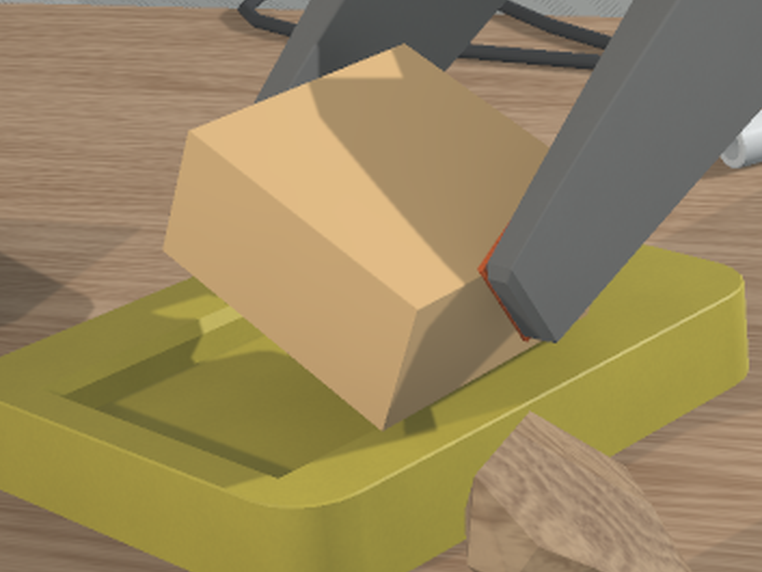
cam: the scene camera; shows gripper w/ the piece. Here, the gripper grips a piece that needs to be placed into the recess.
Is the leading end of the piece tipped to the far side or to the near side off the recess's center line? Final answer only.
Far side
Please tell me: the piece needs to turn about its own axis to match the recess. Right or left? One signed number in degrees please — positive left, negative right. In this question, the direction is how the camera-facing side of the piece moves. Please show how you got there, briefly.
Across its leading end, its midline runs from (272, 201) to (489, 371)
Matched to the recess, that would run from (278, 199) to (484, 373)
So it's rolled about 3° right
Answer: +3
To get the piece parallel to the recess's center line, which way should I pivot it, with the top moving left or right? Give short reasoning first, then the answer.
Leading end at (377, 283)
20 mm back along its center line: (404, 187)
If it were straight, that would be at (366, 168)
The difference has a component of 34.5 px right
At about 6.23 px/mm, that's 34.5 / 6.23 = 5.5 mm
Its top leans asin(5.5 / 20) = 16° that way, so its leading end points left
Answer: Left
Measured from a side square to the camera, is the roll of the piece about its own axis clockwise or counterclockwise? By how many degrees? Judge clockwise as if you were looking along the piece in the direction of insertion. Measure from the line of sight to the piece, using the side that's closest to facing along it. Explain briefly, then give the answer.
Across its leading end, its midline runs from (272, 201) to (489, 371)
Square to the camera, that would run from (229, 243) to (525, 324)
So it's rolled about 34° clockwise
Answer: 34 degrees clockwise
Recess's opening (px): (290, 366)
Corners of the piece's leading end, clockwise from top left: (162, 250), (374, 155), (587, 315), (382, 432)
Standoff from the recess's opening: 12.9 mm
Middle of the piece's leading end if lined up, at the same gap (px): (283, 293)
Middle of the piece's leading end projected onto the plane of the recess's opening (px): (384, 356)
